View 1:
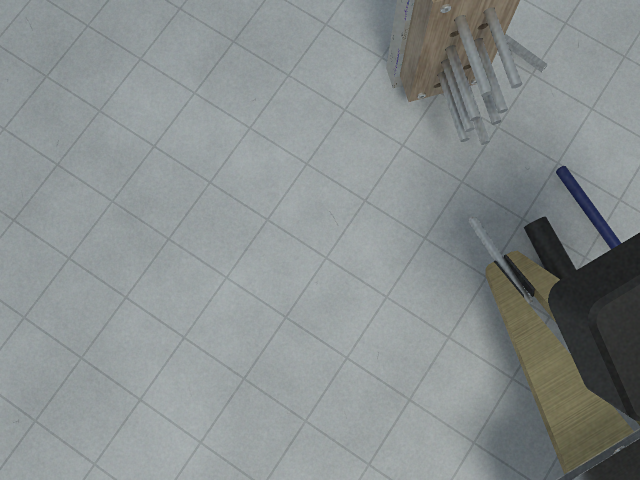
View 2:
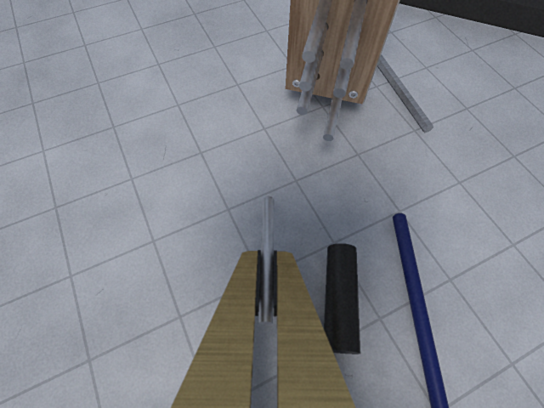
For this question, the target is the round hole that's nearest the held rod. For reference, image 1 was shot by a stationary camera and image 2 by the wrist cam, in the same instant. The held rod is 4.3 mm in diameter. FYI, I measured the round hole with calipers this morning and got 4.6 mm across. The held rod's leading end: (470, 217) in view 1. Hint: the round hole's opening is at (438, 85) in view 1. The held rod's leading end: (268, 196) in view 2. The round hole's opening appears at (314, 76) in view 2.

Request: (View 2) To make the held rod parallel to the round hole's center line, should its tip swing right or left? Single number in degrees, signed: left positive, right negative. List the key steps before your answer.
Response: Tip at (268, 196)
30 mm back along its center line: (266, 273)
If it were straight, that would be at (245, 273)
The difference has a component of 20.5 px right
At about 3.03 px/mm, that's 20.5 / 3.03 = 6.8 mm
Its tail end leans asin(6.8 / 30) = 13° that way, so its tip points left
=> -13

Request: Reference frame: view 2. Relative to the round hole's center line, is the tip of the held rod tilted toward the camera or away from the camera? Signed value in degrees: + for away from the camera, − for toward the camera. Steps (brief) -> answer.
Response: If it were straight, the held rod would be seen about 63° from end-on
It's seen about 57° from end-on
Its tail end leans 63 - 57 = 6° toward the camera, so its tip points away from the camera
=> 6
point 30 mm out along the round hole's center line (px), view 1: (458, 143)
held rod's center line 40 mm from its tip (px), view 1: (521, 292)
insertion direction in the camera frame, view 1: [-0.27, -0.93, 0.23]
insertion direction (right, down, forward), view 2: [0.25, -0.86, 0.45]
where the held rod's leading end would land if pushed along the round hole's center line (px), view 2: (304, 78)
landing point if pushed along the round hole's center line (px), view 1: (427, 90)

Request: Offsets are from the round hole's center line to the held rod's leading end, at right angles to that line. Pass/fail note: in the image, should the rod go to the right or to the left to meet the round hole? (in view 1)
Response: To the right

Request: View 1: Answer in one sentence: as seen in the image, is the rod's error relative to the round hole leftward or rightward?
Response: Its error is leftward.
